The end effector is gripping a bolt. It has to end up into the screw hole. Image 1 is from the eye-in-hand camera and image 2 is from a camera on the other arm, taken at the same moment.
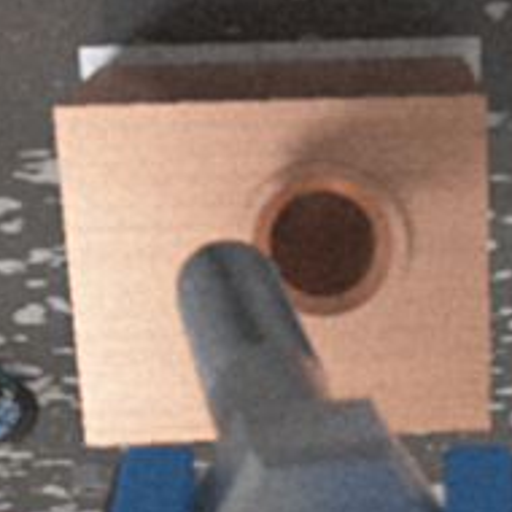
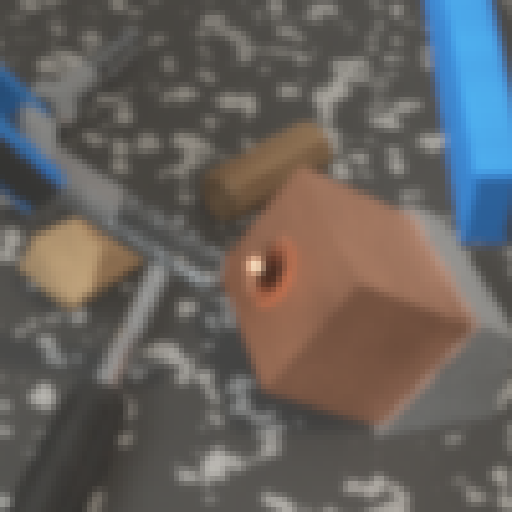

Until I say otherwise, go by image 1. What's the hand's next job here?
Swing the bolt's tail end 10° to the left and 5° toward the top of the picture, pivoting on its tip. Move the bolt 10.4 mm to the right. Then push it straight in.
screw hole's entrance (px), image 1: [322, 247]
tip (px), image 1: [226, 287]
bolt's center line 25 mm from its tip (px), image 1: [257, 368]
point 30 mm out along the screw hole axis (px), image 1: [320, 307]
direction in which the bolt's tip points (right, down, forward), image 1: [-0.22, -0.45, 0.87]
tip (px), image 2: [212, 272]
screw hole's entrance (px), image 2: [265, 269]
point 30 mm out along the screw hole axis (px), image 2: [177, 235]
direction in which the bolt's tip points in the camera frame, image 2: [0.75, 0.56, 0.35]
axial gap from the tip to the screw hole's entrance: 21.1 mm
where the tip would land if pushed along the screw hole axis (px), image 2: [274, 295]
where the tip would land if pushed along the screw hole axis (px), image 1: [236, 247]

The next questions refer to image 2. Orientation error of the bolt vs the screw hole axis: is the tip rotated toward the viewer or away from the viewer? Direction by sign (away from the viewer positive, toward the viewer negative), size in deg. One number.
-5

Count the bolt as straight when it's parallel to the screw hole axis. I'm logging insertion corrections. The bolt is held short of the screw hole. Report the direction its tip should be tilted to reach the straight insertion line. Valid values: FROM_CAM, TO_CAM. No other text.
FROM_CAM

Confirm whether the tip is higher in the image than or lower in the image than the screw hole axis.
lower

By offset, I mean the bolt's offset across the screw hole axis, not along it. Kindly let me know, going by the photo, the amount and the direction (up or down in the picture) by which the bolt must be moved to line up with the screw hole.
Up, 5.7 mm
